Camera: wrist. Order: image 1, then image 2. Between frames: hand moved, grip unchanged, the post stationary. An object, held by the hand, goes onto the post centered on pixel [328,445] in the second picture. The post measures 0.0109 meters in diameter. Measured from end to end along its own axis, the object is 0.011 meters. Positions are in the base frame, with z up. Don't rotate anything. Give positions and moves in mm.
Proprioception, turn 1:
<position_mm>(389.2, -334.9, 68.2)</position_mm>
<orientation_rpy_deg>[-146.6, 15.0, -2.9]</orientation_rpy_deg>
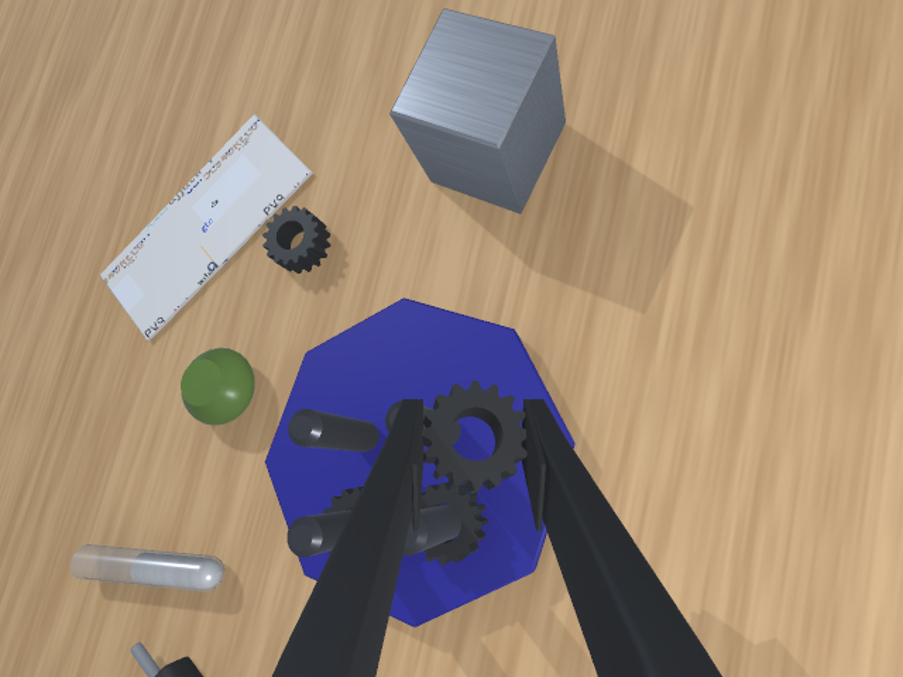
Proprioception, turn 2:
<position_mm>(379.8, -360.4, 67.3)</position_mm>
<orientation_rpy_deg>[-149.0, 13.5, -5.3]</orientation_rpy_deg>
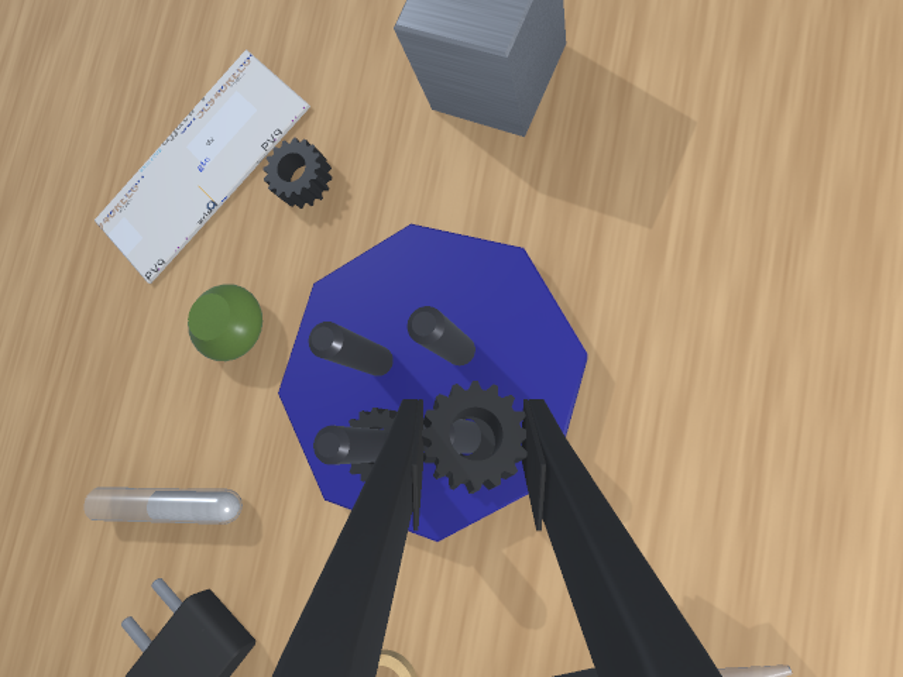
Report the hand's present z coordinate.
67.3 mm
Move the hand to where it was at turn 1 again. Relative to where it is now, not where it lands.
(9.4, 25.5, 0.9)
